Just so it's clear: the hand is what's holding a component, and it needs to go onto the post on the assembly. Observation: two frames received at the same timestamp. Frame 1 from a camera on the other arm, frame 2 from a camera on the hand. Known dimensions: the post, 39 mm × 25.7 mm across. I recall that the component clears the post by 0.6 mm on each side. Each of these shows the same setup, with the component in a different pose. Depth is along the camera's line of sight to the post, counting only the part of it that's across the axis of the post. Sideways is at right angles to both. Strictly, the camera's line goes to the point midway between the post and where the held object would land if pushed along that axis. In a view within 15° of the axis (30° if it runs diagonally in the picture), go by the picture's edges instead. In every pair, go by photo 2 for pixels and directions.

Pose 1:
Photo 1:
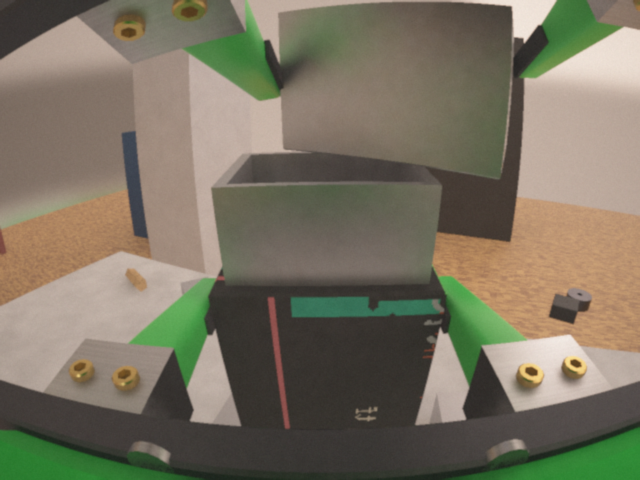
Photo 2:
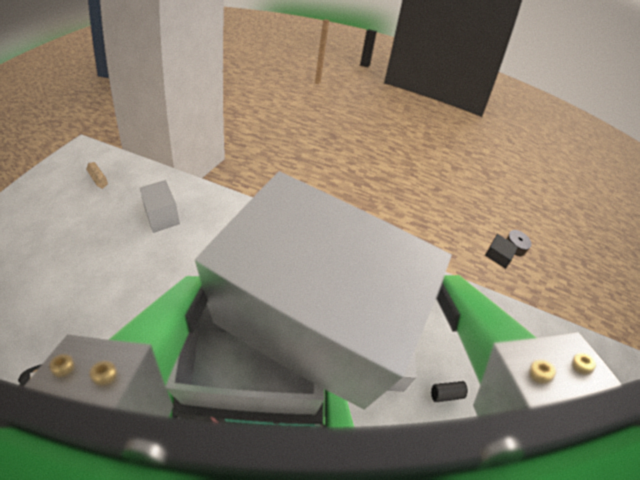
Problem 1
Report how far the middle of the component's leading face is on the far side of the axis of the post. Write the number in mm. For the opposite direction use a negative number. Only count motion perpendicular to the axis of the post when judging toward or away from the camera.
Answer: 8.1
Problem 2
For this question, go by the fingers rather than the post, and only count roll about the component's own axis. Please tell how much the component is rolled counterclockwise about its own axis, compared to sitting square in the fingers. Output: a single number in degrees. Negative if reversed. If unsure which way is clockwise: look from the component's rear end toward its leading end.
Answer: -29
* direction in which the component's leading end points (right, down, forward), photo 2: [-0.12, 0.61, 0.79]
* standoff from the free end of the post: 2.1 mm

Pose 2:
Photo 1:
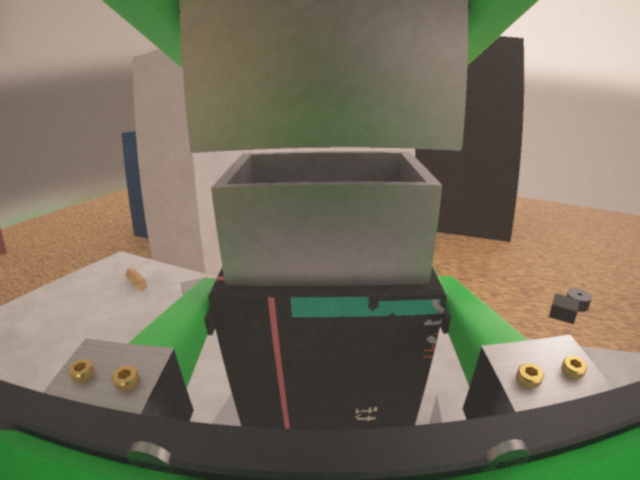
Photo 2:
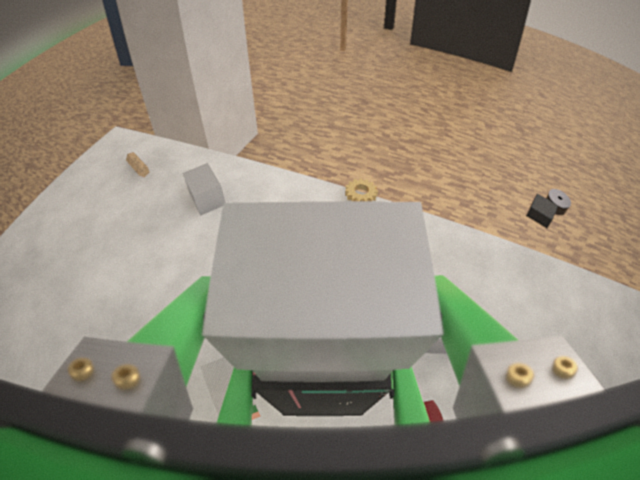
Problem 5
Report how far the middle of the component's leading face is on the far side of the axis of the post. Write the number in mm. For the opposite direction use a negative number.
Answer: 0.0
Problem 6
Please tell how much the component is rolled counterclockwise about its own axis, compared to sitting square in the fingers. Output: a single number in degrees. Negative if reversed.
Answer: 0
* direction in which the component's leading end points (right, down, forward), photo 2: [0.01, 0.54, 0.84]
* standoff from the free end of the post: 6.5 mm

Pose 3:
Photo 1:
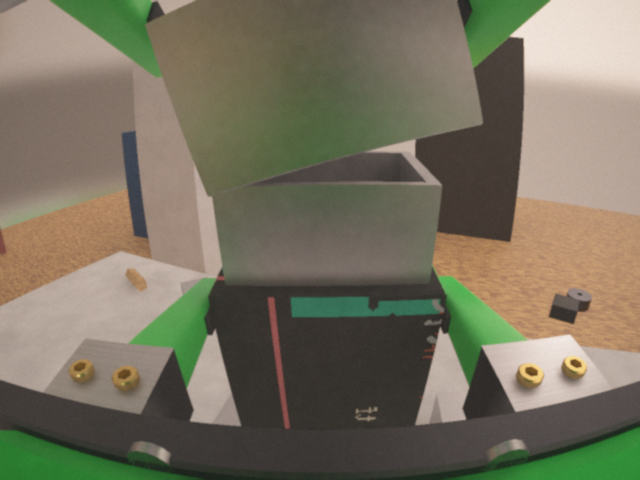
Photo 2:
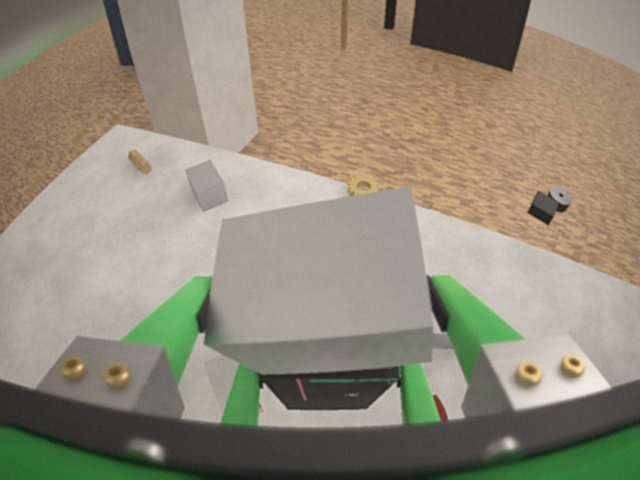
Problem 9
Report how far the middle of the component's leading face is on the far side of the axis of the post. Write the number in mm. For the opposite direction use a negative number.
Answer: -3.2
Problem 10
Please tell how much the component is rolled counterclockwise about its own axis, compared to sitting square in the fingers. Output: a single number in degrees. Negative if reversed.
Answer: 0
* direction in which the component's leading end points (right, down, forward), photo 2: [0.27, 0.51, 0.81]
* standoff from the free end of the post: 5.8 mm

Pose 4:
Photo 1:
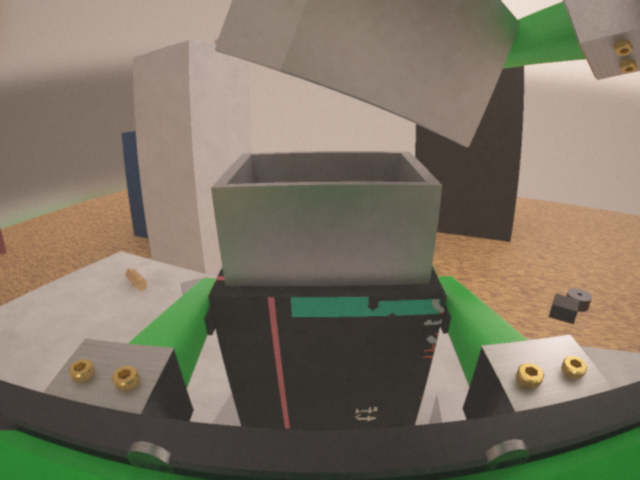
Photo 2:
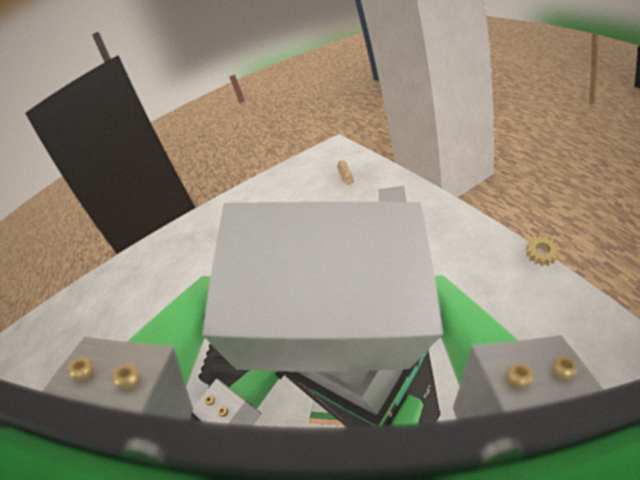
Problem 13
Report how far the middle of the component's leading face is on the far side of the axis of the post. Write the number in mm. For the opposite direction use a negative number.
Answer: -3.7
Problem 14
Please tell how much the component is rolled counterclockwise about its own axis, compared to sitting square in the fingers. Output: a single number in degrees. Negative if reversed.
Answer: 0
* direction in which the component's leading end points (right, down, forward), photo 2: [0.01, 0.54, 0.84]
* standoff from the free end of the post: 14.0 mm

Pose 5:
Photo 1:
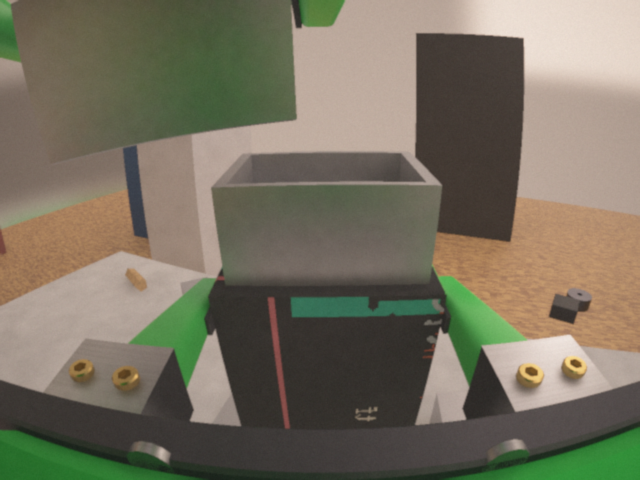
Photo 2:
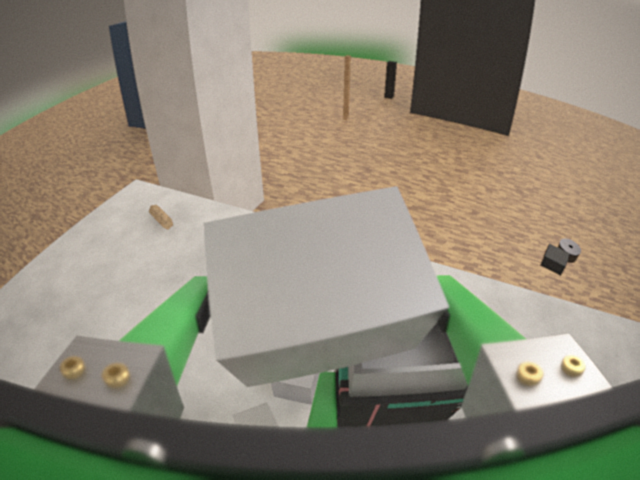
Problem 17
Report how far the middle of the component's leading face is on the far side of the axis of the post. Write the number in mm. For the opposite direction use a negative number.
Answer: -8.9
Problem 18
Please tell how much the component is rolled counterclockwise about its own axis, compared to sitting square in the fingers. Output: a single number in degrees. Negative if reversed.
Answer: 13
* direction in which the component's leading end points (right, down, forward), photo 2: [0.01, 0.54, 0.84]
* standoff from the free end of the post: 12.0 mm
